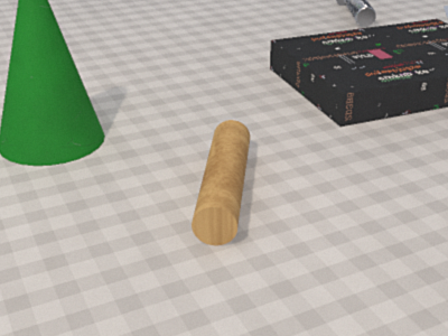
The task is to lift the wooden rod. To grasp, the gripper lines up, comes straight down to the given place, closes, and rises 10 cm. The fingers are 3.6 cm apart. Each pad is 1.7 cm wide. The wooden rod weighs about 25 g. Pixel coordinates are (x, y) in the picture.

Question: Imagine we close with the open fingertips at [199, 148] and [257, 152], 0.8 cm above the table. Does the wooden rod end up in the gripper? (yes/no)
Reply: yes
